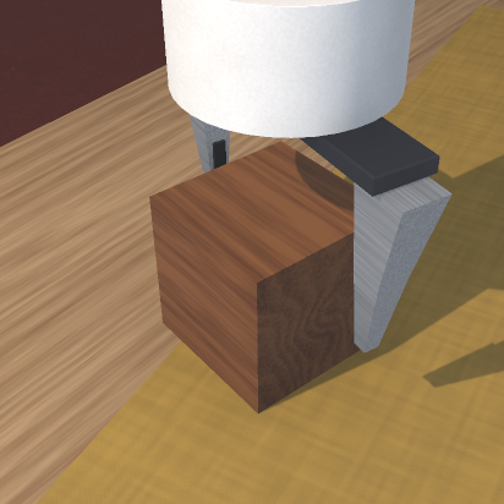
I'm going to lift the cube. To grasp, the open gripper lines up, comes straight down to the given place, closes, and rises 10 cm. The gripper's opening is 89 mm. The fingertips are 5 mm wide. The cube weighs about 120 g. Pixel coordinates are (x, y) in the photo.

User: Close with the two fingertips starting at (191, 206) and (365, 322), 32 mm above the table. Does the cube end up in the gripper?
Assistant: Yes
